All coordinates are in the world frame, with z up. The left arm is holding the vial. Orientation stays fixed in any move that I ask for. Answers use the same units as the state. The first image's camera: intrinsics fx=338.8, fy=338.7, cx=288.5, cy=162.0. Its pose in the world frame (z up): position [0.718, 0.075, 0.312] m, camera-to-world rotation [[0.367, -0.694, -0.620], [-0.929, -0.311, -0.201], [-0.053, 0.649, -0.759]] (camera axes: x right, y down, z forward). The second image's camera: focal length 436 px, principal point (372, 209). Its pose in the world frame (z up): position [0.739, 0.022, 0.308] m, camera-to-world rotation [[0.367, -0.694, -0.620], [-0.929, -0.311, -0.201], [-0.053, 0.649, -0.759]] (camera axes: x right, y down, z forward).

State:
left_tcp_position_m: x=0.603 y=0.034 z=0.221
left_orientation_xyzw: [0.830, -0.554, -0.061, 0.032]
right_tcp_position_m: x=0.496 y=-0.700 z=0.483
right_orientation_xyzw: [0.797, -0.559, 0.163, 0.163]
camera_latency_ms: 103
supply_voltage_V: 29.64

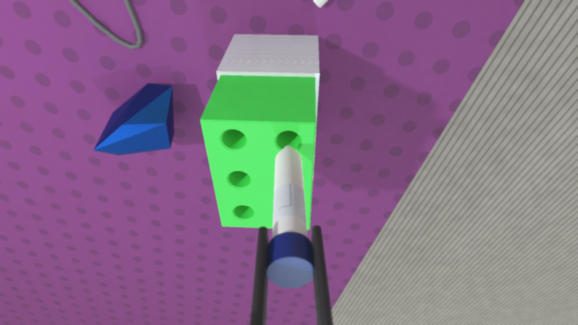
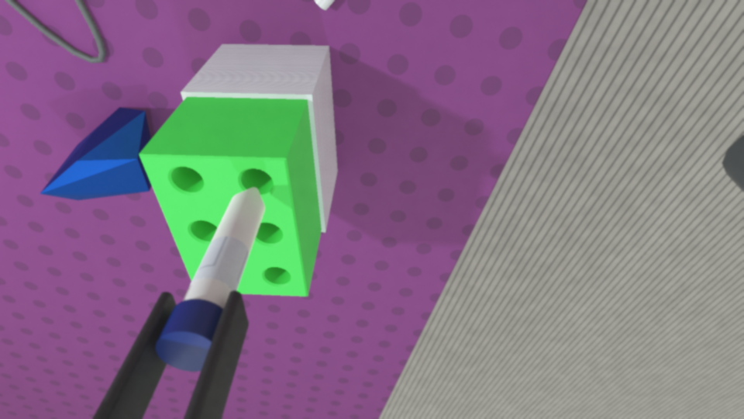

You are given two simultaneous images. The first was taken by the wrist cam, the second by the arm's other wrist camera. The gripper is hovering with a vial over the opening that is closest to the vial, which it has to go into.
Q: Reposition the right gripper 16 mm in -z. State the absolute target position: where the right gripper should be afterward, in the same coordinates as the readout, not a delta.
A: x=0.496 y=-0.700 z=0.467
